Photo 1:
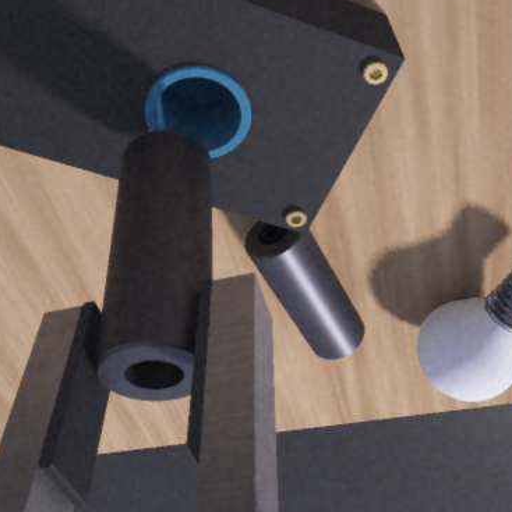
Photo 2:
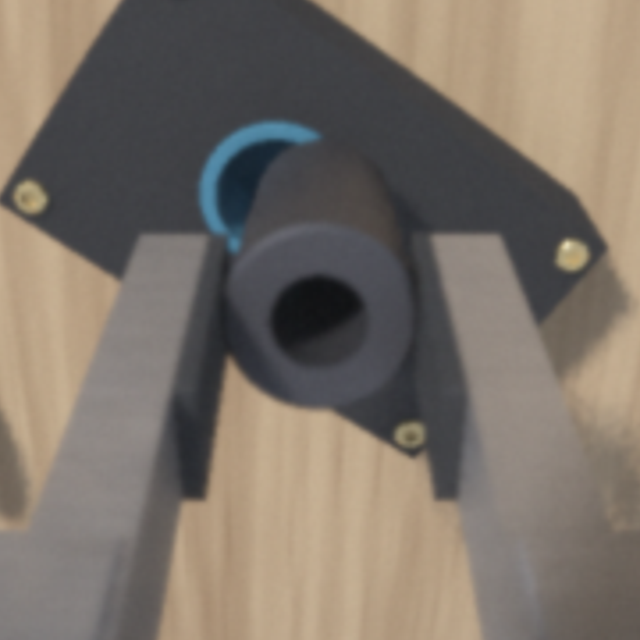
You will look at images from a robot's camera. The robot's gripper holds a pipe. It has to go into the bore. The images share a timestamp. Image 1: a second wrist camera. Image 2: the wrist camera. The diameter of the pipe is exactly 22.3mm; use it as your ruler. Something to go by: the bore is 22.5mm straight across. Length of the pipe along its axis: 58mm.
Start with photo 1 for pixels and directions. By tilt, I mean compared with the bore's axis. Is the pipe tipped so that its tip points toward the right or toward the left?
Its tip points toward the left.

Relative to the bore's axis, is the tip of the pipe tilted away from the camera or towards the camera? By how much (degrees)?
7.7 degrees towards

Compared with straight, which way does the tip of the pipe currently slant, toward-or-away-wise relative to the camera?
Toward the camera

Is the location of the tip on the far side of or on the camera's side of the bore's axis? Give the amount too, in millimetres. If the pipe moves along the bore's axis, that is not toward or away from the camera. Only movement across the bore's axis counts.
7.4 mm to the far side

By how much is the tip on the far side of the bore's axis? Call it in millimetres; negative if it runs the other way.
7.4
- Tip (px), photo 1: [166, 164]
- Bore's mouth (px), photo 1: [198, 116]
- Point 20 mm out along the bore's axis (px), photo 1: [192, 159]
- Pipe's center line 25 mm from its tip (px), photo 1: [162, 241]
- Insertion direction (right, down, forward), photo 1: [0.01, -0.61, 0.79]
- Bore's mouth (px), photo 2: [276, 197]
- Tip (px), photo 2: [323, 204]
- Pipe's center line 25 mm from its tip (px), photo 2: [322, 244]
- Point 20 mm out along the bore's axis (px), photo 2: [271, 243]
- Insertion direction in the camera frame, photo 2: [0.00, -0.42, 0.91]
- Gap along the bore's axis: 13.2 mm
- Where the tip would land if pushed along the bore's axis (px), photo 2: [323, 176]
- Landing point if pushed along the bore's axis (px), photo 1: [172, 136]

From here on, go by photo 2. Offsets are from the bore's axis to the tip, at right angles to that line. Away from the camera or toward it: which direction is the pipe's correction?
Away from the camera.

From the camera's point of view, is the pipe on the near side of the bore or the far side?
The near side.
